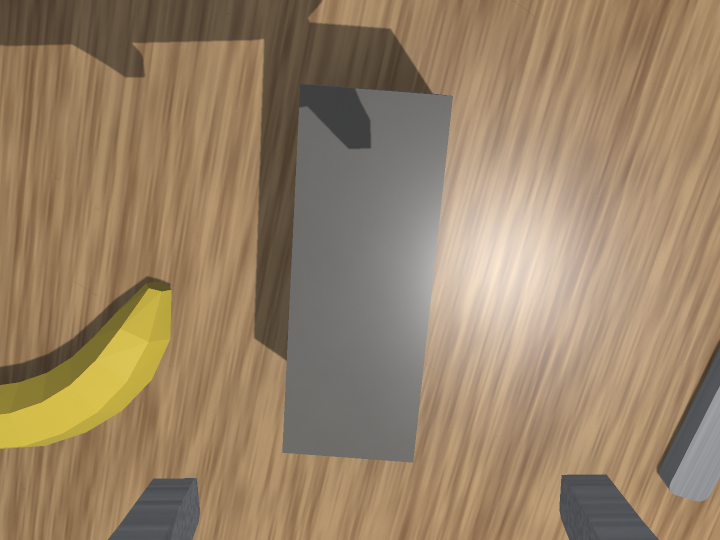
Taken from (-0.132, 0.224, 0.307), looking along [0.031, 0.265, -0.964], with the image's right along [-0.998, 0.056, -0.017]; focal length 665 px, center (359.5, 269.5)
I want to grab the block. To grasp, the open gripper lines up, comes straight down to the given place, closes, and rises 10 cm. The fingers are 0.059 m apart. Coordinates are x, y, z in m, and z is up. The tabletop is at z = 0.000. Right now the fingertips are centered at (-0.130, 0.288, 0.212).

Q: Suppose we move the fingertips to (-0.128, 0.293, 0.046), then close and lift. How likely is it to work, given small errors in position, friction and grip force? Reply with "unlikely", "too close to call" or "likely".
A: too close to call
